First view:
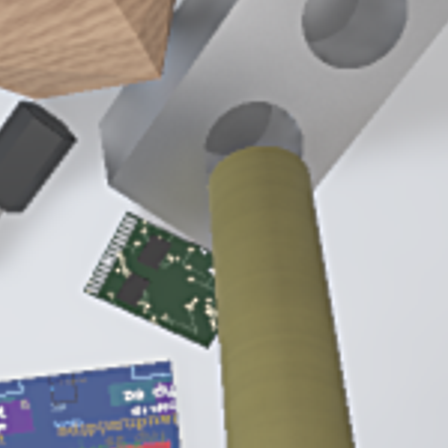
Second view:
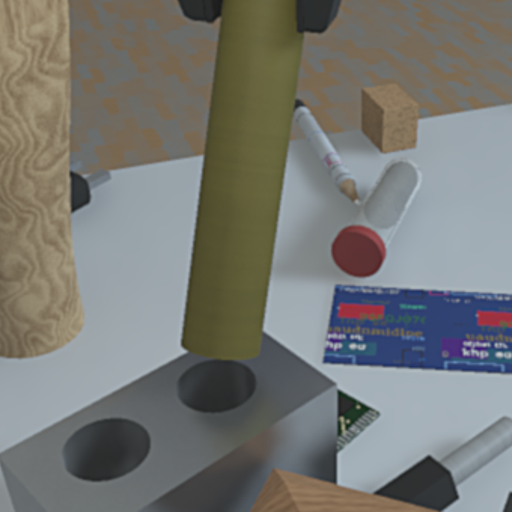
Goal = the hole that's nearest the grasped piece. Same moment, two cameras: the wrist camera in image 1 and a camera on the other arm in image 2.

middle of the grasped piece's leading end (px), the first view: [258, 183]
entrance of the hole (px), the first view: [253, 150]
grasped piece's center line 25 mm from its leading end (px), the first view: [268, 264]
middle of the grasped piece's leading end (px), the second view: [220, 348]
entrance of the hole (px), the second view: [216, 385]
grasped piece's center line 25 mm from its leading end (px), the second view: [231, 264]
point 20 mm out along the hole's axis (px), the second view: [210, 331]
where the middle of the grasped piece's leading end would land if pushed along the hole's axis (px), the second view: [222, 373]
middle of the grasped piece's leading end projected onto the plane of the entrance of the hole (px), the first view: [251, 171]
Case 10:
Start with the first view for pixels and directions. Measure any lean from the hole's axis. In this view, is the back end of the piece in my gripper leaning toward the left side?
Yes
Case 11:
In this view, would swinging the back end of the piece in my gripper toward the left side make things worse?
Yes
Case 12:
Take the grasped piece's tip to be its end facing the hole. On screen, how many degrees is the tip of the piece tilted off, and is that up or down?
26°, up
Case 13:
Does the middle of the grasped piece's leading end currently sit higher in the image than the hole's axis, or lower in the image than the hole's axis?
lower
